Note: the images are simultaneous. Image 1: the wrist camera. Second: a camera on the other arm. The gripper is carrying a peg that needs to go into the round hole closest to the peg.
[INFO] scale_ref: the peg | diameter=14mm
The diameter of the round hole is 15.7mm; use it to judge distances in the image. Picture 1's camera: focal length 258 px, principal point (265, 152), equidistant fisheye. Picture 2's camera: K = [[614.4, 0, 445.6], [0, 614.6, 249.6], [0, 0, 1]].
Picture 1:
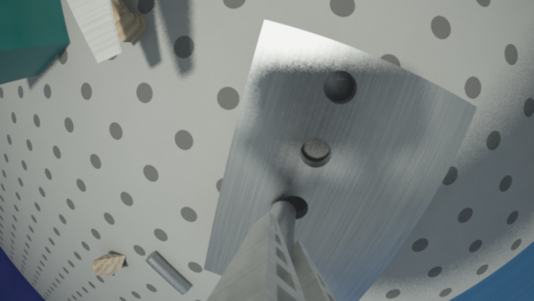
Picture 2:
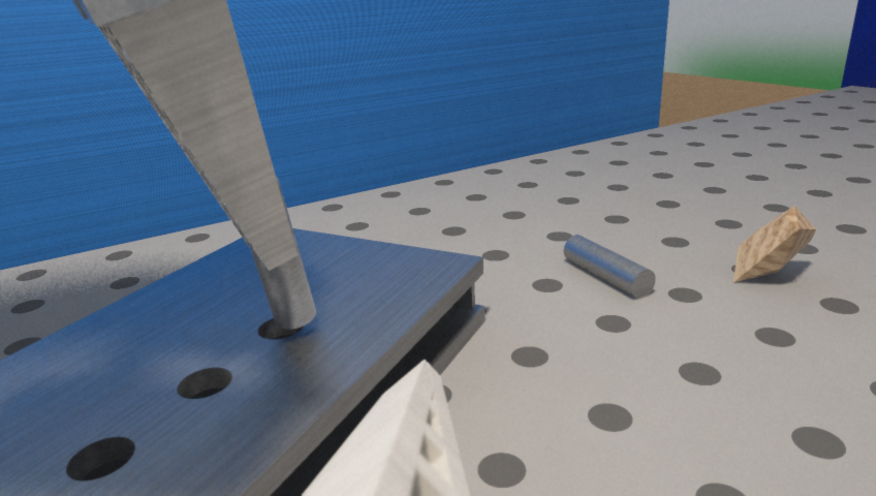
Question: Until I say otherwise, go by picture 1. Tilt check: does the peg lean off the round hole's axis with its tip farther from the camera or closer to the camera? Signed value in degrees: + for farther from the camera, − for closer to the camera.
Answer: 10
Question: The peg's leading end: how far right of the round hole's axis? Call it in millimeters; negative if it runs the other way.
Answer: -6
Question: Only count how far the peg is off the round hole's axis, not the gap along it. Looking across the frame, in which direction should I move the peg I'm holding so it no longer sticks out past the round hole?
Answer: To the right.
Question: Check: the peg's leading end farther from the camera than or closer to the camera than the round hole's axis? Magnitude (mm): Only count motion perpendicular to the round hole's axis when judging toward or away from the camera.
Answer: 1 mm farther
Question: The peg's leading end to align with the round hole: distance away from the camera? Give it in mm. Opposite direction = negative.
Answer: -1
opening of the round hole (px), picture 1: (294, 207)
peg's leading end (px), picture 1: (282, 212)
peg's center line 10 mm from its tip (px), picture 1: (281, 221)
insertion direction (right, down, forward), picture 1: [0.16, -0.36, 0.92]
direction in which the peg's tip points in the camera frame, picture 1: [0.14, -0.20, 0.97]
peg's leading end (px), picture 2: (295, 315)
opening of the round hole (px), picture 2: (281, 327)
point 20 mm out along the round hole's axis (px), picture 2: (271, 274)
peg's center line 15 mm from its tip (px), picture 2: (284, 279)
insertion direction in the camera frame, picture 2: [0.05, 0.92, 0.40]
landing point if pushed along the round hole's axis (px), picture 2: (297, 326)
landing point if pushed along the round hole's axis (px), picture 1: (283, 208)
